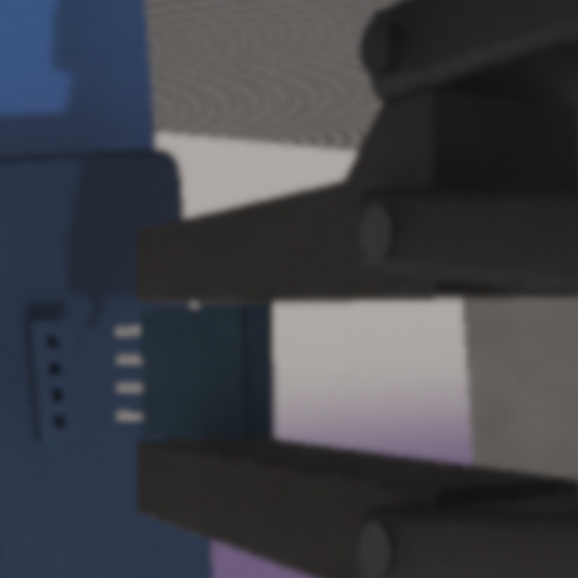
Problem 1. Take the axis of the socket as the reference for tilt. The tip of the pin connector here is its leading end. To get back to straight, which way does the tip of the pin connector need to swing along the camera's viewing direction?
Away from the camera
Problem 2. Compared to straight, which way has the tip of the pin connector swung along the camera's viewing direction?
Toward the camera
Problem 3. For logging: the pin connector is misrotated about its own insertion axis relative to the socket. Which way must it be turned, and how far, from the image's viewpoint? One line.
counterclockwise 5.1 degrees
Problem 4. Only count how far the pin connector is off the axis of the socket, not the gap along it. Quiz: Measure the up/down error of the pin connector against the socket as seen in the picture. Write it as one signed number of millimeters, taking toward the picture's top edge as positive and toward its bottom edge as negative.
+1.7 mm
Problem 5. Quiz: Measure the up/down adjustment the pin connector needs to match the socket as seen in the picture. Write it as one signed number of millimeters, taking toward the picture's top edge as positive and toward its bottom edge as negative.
-1.7 mm
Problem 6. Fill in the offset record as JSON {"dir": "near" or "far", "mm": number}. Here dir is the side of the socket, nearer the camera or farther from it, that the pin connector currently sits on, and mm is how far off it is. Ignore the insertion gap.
{"dir": "far", "mm": 4.2}
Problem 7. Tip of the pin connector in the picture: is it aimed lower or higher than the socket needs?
lower
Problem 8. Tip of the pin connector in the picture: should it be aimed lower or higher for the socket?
higher
